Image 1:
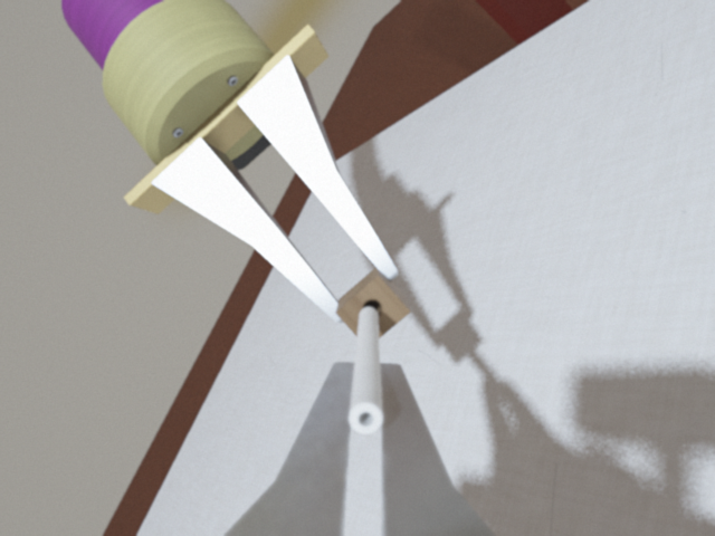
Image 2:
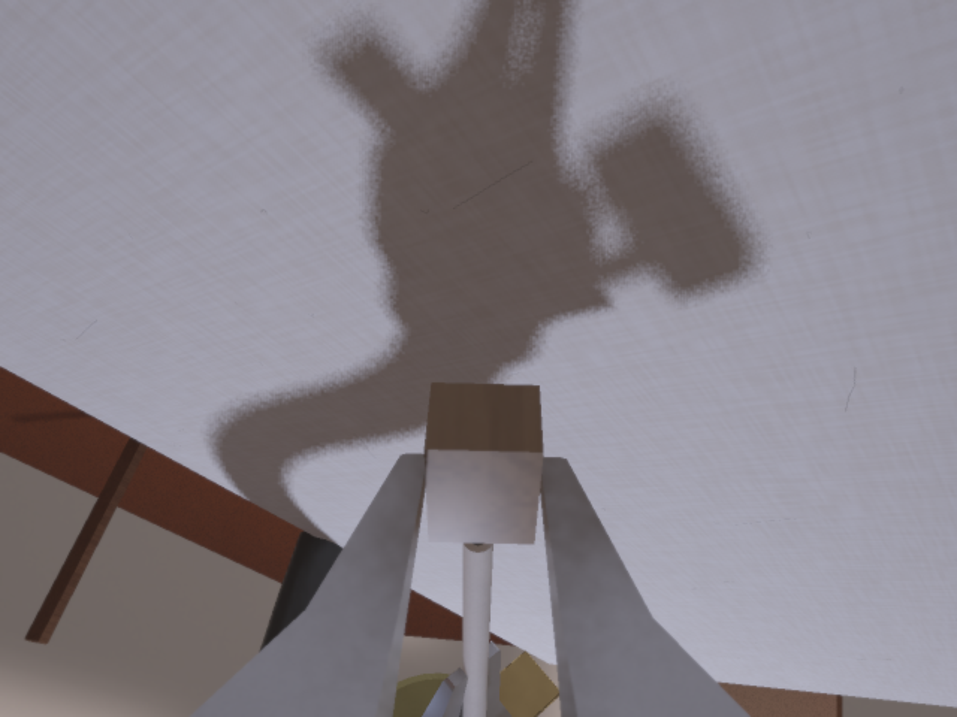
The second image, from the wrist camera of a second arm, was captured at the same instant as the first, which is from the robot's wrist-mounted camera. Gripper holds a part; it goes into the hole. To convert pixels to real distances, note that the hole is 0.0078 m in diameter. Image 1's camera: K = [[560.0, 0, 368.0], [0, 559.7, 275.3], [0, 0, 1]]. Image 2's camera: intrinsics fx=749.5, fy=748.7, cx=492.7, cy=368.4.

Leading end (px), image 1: (368, 316)
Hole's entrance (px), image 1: (372, 309)
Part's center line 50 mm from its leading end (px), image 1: (367, 354)
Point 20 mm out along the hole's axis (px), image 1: (372, 320)
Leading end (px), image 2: (478, 539)
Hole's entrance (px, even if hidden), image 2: (485, 512)
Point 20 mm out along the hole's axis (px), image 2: (484, 563)
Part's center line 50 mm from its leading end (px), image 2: (475, 648)
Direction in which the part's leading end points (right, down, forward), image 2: [0.03, -0.76, -0.64]
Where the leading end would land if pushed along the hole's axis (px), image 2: (478, 514)
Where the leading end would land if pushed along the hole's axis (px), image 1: (368, 310)
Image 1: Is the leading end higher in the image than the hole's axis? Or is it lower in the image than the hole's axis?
Lower
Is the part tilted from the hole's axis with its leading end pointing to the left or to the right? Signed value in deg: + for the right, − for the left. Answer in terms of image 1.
0
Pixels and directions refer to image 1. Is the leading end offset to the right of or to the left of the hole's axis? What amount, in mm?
Left, 2 mm
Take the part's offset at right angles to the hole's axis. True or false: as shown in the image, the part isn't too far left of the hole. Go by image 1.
False
